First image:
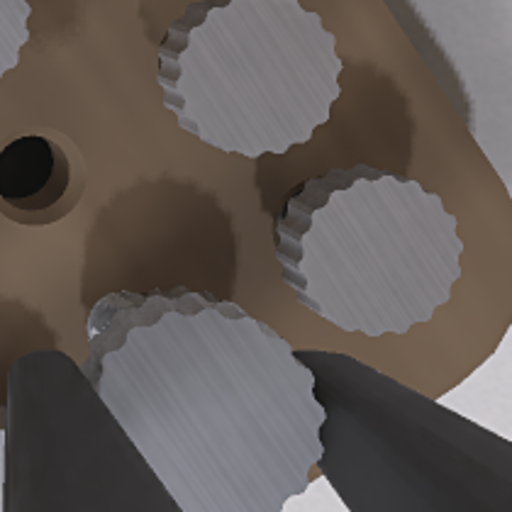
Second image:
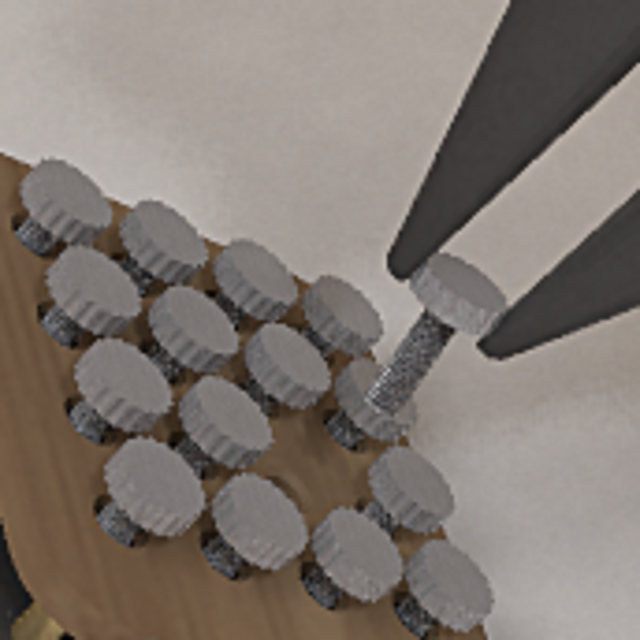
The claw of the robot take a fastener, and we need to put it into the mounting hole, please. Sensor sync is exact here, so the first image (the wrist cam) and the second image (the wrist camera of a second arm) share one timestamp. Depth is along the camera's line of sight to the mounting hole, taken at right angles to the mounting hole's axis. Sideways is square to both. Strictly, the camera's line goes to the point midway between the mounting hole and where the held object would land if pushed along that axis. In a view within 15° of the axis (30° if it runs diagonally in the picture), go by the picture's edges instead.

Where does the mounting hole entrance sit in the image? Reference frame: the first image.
(35, 176)
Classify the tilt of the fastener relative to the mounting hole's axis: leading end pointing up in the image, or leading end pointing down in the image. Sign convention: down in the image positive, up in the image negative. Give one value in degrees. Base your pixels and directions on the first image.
3.7
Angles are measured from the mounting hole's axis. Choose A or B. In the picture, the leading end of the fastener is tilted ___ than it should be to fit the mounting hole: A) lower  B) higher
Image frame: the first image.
A
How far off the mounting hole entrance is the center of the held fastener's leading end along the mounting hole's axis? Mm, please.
20.4 mm
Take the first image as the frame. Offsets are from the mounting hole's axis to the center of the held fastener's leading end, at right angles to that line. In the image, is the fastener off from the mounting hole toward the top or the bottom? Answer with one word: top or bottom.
bottom
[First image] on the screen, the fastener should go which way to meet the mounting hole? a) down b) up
b
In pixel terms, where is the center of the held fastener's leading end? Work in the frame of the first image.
(124, 327)
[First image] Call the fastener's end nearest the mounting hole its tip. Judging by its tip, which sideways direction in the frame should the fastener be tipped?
Left
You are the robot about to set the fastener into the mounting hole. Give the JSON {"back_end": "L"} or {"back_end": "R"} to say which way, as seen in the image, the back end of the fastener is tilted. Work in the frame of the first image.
{"back_end": "L"}
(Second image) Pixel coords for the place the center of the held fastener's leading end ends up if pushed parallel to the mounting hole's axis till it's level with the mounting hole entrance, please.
(277, 507)
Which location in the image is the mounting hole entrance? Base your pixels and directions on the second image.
(288, 489)
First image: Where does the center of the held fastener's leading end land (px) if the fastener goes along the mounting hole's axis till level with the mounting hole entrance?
(29, 244)
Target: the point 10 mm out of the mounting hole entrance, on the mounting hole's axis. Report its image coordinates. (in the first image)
(79, 206)
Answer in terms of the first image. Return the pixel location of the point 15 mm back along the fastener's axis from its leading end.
(181, 395)
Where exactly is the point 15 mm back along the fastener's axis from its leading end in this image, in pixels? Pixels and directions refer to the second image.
(446, 311)
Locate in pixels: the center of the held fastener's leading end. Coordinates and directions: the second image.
(380, 405)
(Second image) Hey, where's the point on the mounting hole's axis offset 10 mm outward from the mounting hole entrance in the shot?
(338, 440)
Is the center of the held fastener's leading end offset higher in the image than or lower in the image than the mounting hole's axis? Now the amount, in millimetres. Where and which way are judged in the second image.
lower, 0.6 mm
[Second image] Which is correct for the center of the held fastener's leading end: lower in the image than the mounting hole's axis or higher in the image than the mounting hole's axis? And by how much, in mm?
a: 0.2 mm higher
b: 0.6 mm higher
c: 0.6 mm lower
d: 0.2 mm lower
c
